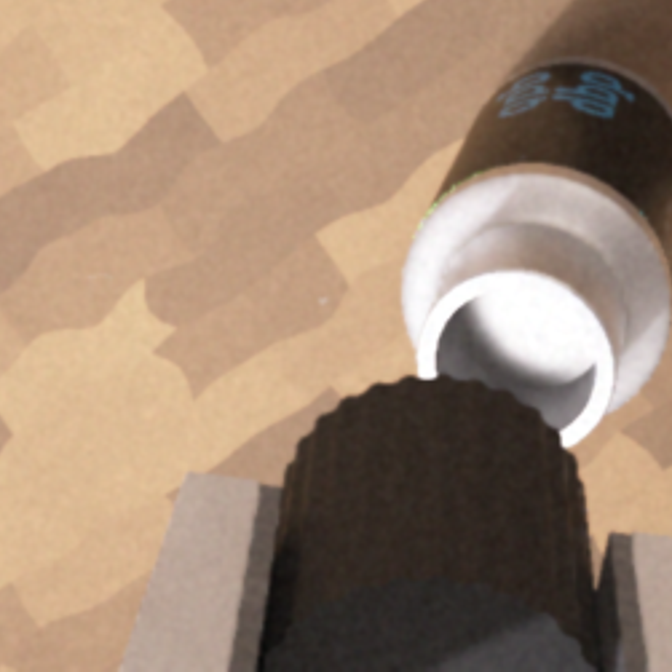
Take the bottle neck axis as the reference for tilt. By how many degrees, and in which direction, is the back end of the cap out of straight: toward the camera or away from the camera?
4°, away from the camera

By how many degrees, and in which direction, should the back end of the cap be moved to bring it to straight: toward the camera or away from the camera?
4°, toward the camera

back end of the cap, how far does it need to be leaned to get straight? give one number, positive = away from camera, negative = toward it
-4°

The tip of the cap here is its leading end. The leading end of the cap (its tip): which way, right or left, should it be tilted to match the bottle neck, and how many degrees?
Right, 11°

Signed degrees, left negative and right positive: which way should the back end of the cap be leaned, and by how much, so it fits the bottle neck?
-11°

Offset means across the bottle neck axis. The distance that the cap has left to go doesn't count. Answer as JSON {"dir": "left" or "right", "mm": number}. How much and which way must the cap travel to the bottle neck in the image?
{"dir": "right", "mm": 3.4}

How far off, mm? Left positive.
3.4 mm

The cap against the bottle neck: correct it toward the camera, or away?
away

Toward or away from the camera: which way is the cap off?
Toward the camera

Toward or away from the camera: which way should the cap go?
Away from the camera
